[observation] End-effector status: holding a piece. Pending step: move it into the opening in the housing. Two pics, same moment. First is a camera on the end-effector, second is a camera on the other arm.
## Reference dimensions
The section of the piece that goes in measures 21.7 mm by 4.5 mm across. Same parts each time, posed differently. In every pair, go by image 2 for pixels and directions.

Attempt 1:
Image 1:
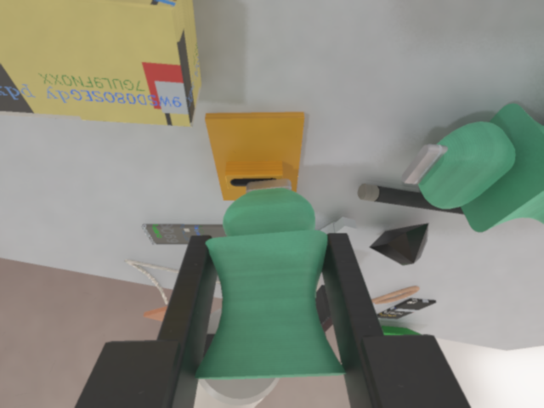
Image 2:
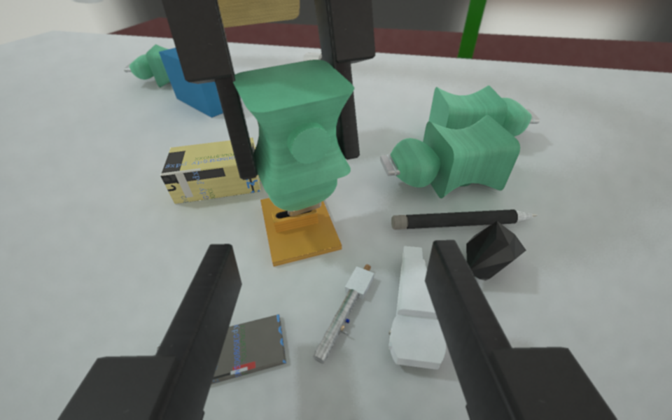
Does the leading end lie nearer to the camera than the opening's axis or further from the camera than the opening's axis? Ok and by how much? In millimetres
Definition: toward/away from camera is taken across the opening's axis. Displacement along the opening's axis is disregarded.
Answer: further, 0.4 mm
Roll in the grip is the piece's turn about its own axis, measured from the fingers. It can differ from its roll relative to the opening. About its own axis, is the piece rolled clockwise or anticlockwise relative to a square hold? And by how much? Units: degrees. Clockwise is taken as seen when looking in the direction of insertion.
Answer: anticlockwise, 8°
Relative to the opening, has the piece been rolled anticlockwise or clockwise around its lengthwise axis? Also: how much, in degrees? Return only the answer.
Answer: anticlockwise, 8°
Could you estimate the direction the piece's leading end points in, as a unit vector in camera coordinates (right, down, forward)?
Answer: [0.00, 0.69, 0.72]

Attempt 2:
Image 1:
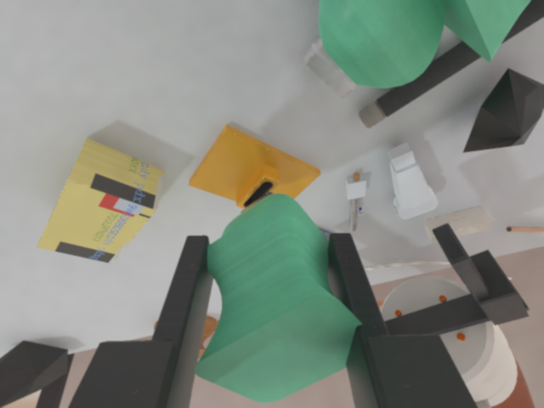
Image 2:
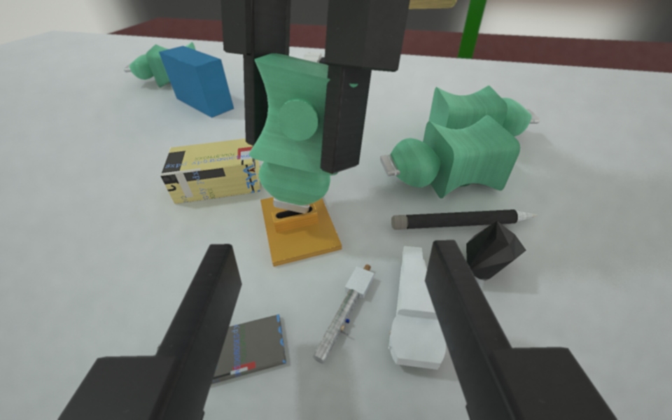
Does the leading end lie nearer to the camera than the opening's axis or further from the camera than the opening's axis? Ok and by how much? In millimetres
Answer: nearer, 0.8 mm
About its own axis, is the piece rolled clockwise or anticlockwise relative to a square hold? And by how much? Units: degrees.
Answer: anticlockwise, 34°
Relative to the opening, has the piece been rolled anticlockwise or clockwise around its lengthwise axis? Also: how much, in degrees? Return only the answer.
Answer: clockwise, 23°
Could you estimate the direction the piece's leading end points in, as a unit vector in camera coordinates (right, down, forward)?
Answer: [-0.20, 0.83, 0.52]

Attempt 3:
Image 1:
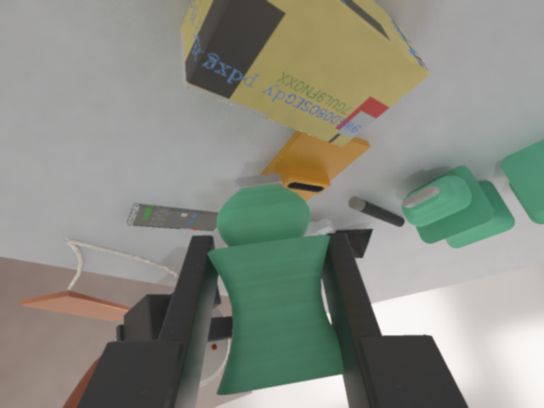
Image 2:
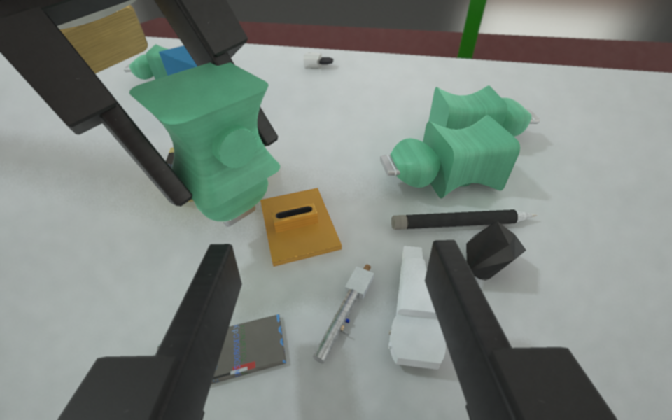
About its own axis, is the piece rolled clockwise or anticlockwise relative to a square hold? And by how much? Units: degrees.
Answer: clockwise, 1°
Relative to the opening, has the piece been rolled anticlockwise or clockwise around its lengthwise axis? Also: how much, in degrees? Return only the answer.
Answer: anticlockwise, 29°
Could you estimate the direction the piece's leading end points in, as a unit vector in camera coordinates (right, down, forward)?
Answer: [-0.02, 0.68, 0.73]

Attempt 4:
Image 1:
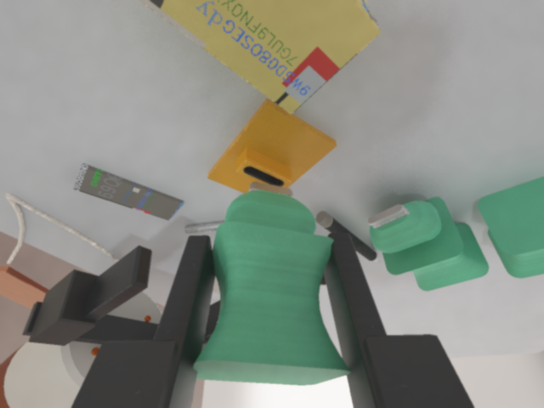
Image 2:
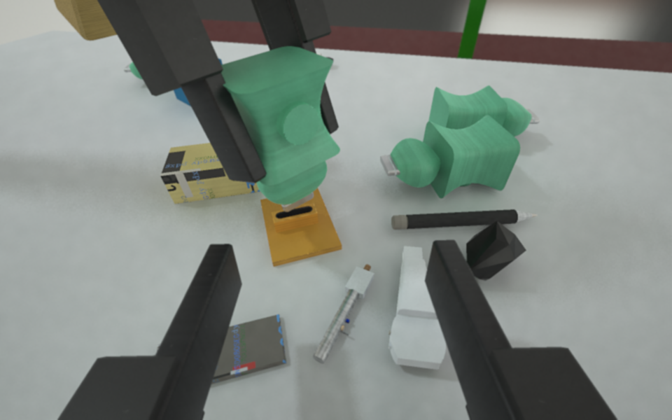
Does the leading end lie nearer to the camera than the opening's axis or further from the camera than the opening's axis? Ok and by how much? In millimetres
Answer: further, 1.2 mm
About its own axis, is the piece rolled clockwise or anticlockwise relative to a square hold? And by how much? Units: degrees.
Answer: clockwise, 15°
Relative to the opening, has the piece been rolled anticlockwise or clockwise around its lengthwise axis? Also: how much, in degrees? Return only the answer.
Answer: anticlockwise, 20°
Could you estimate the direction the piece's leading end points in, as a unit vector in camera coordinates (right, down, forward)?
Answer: [0.08, 0.72, 0.69]
